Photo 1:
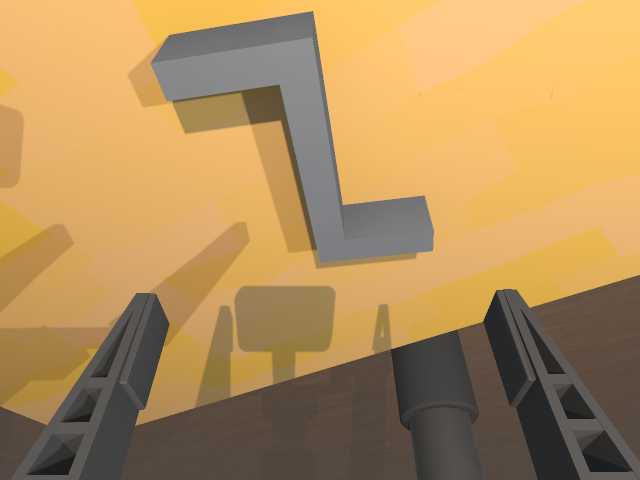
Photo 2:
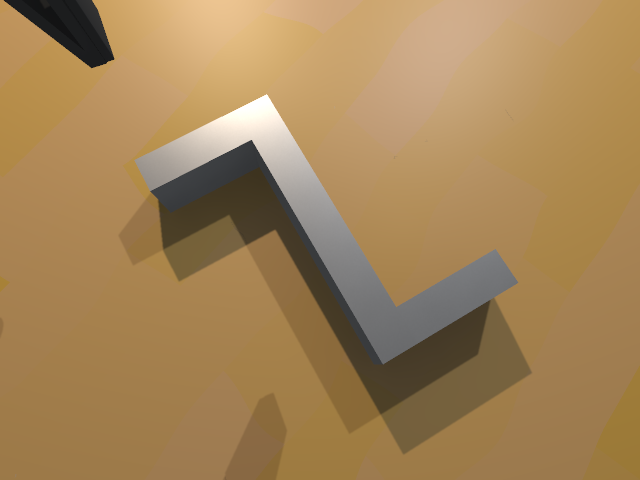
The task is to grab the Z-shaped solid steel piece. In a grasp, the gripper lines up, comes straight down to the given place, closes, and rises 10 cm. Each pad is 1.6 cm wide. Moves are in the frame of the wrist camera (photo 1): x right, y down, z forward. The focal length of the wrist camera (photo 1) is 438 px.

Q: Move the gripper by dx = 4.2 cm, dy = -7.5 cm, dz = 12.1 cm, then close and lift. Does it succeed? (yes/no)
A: no
